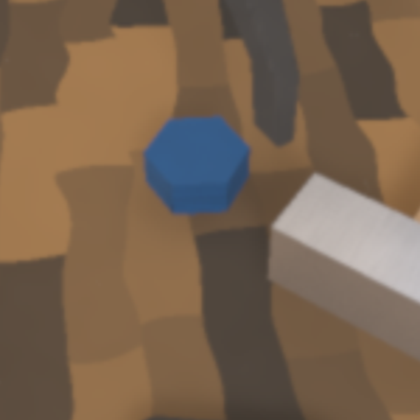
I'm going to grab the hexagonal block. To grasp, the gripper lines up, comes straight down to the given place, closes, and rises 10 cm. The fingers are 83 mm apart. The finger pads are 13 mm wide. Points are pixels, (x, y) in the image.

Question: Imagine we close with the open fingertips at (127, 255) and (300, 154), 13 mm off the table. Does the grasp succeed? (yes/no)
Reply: no
